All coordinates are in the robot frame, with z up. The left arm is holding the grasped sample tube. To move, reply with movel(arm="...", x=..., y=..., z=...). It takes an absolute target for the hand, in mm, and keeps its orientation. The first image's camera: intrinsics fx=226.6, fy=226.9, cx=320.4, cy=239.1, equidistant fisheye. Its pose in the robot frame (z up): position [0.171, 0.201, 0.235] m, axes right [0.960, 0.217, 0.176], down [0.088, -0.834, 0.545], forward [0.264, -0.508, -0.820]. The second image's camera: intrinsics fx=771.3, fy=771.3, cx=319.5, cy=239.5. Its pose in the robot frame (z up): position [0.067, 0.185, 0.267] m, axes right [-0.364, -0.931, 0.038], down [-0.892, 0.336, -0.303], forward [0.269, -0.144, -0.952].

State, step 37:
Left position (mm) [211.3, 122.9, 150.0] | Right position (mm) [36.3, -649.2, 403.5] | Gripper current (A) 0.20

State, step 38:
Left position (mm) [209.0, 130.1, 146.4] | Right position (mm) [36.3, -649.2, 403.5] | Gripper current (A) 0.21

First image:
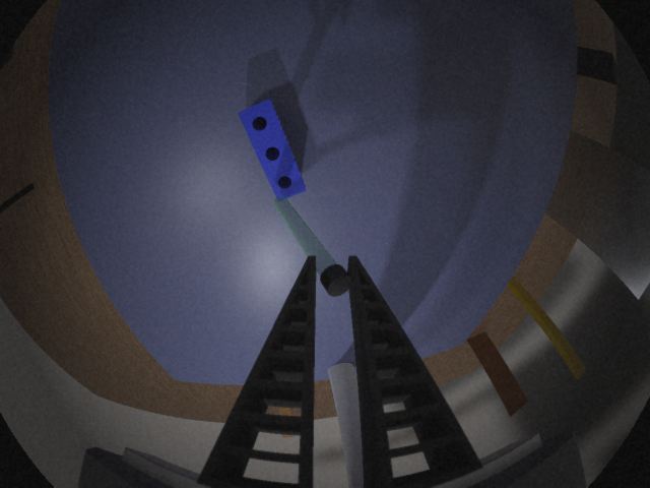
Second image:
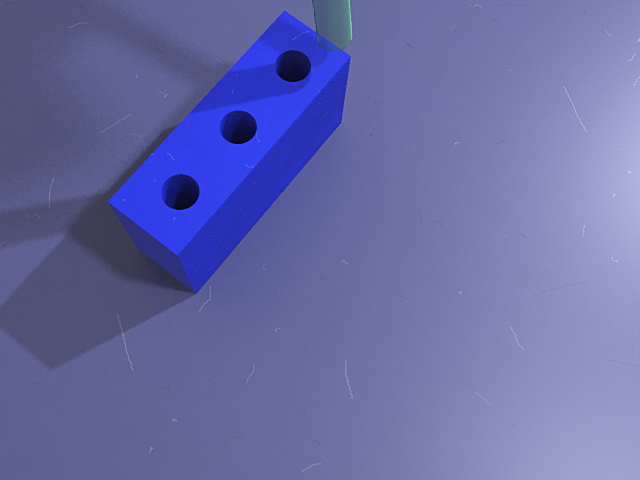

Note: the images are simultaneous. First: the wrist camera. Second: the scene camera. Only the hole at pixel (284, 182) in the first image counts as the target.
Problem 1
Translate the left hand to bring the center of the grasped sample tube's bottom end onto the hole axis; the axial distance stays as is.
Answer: movel(arm="left", x=211.5, y=142.9, z=146.4)
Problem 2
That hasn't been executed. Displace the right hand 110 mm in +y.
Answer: movel(arm="right", x=36.3, y=-539.2, z=403.5)
